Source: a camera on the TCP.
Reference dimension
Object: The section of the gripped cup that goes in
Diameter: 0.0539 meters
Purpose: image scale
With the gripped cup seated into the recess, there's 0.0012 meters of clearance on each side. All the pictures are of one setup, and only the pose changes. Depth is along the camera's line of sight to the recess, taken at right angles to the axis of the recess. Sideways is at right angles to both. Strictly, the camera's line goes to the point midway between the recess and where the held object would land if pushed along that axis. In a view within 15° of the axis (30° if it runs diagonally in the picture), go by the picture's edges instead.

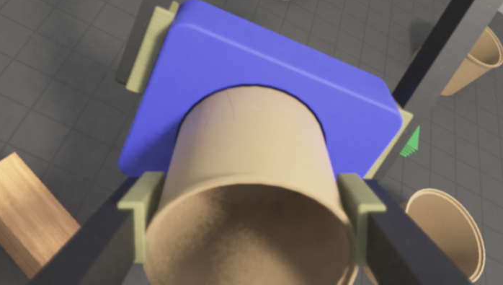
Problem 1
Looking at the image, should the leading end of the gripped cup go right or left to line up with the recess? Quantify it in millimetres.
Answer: 0.0 mm
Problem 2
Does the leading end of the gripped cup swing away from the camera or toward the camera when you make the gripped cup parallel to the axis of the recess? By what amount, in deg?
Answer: 0.0 degrees
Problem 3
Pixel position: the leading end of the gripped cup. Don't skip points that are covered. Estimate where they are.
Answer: [250, 150]
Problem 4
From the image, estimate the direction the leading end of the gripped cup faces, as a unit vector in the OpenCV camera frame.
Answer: [0.03, -0.52, 0.85]
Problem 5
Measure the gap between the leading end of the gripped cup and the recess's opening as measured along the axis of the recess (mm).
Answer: 0.1 mm

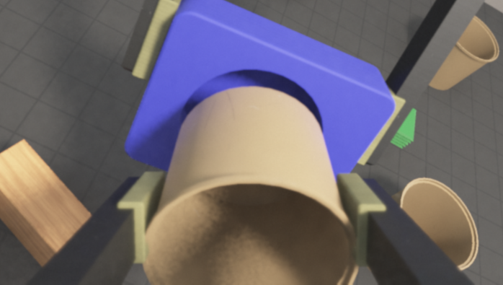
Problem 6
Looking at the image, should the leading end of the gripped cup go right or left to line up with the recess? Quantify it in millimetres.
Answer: 0.0 mm
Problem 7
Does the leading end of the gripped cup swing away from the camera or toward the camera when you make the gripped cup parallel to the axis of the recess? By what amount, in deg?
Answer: 0.0 degrees
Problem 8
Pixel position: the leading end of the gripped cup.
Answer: [250, 150]
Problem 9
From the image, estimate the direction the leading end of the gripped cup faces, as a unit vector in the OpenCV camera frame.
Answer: [0.03, -0.52, 0.85]
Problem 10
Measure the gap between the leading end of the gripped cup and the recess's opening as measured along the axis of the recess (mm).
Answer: 10.8 mm

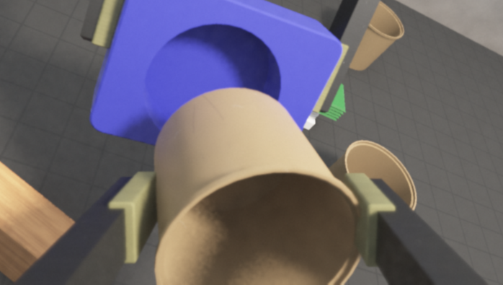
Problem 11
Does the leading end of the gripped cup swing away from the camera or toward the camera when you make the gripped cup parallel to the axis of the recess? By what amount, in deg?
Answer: away, 0.6 degrees
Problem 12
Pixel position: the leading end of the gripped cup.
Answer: [227, 153]
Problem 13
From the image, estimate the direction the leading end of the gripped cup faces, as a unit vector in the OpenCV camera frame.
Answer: [-0.20, -0.47, 0.86]
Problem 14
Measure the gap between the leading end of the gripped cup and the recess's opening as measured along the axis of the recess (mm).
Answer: 26.8 mm

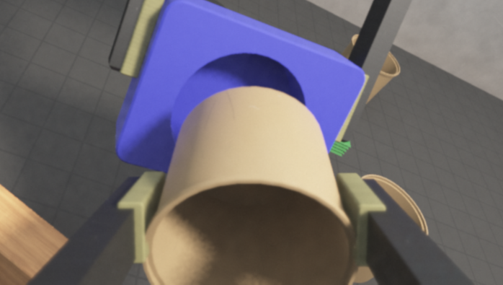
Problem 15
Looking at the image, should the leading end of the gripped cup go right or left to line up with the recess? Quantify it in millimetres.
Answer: right, 2.4 mm
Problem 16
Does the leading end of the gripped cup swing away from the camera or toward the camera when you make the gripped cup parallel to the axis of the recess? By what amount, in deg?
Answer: away, 1.4 degrees
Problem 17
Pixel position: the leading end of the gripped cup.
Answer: [250, 150]
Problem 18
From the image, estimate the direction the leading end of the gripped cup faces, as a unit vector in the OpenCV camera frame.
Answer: [0.03, -0.52, 0.85]
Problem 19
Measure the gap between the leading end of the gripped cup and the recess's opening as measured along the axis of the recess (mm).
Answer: 20.6 mm

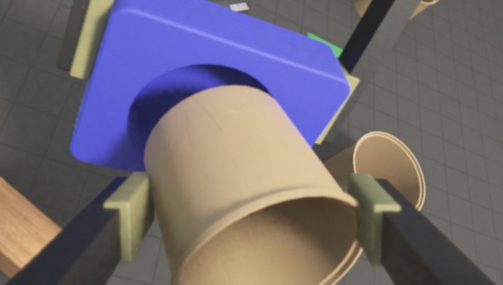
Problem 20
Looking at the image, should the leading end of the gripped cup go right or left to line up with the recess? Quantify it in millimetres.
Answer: left, 4.5 mm
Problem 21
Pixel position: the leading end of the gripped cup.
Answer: [218, 147]
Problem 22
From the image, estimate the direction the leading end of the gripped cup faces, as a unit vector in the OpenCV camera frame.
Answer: [-0.33, -0.60, 0.73]
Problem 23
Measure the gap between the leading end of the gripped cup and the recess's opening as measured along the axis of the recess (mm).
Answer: 7.7 mm

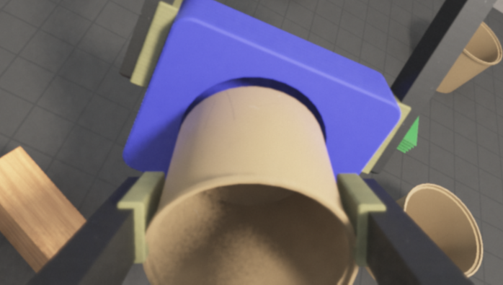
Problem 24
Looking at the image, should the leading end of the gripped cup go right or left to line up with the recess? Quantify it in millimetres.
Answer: right, 0.6 mm
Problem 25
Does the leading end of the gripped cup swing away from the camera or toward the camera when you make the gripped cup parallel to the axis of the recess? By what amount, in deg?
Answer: 0.0 degrees
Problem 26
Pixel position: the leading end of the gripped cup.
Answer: [250, 150]
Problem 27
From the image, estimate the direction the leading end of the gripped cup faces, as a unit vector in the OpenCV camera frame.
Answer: [0.03, -0.52, 0.85]
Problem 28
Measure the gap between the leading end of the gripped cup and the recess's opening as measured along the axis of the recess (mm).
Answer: 5.0 mm

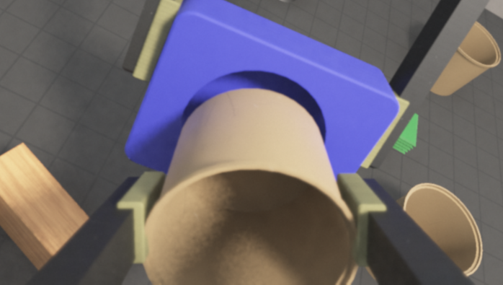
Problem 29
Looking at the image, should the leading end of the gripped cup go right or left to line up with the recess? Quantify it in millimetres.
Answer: right, 0.9 mm
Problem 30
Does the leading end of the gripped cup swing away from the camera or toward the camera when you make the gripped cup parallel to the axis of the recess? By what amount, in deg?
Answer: toward, 3.8 degrees
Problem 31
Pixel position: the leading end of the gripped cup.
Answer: [250, 154]
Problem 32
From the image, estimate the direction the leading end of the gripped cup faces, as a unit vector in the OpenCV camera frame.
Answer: [0.03, -0.45, 0.89]
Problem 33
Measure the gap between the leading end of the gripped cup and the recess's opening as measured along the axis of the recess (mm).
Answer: 8.1 mm

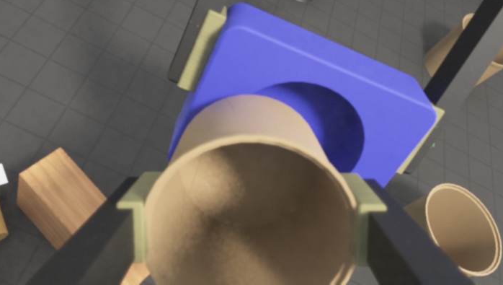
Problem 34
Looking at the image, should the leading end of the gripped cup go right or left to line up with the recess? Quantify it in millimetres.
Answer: right, 17.6 mm
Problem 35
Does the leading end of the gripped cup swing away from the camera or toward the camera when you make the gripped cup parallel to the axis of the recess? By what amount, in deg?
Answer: toward, 15.0 degrees
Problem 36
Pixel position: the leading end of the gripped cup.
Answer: [248, 164]
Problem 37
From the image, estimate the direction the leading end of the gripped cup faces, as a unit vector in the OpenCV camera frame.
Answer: [0.02, -0.28, 0.96]
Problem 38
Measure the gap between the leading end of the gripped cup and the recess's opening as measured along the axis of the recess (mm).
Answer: 12.2 mm
